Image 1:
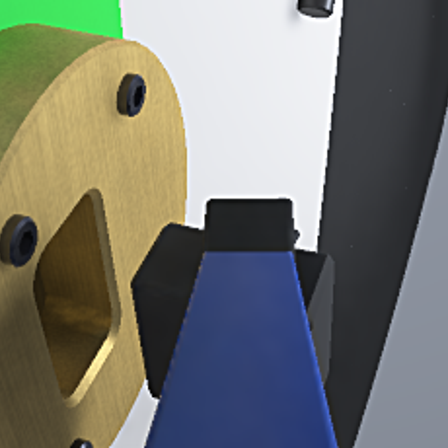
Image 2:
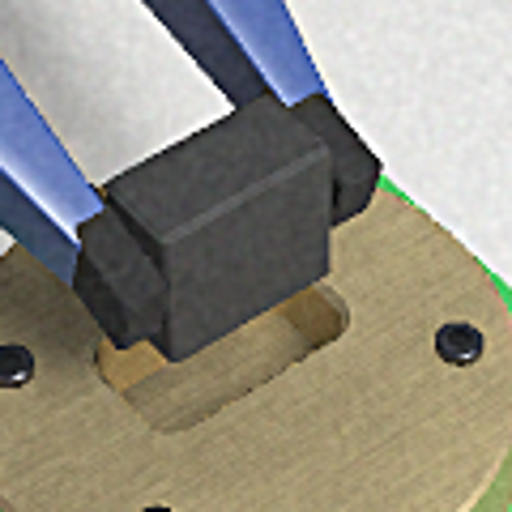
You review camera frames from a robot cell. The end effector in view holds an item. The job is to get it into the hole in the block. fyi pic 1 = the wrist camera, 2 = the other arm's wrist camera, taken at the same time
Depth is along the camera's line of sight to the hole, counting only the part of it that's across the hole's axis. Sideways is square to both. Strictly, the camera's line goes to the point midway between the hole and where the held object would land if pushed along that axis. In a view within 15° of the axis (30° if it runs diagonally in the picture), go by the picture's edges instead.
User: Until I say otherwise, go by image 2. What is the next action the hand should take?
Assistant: Shift the item 2 mm away from the camera. Then push it straight in.
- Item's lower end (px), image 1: [155, 312]
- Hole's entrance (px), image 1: [82, 302]
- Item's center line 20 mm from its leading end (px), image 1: [298, 345]
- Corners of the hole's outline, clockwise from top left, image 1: [96, 184], [121, 326], [71, 411], [33, 270]
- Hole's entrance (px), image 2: [218, 333]
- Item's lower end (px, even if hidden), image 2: [224, 291]
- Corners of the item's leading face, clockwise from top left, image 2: [121, 308], [271, 222], [325, 274], [174, 363]
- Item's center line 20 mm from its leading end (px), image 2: [218, 179]
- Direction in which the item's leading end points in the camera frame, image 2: [0.08, 0.78, 0.62]
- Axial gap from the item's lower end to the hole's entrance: 10 mm
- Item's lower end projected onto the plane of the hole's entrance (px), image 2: [226, 344]
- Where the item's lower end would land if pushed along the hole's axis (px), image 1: [89, 293]
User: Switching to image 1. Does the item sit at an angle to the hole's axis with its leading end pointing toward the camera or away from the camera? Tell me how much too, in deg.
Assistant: 0 deg
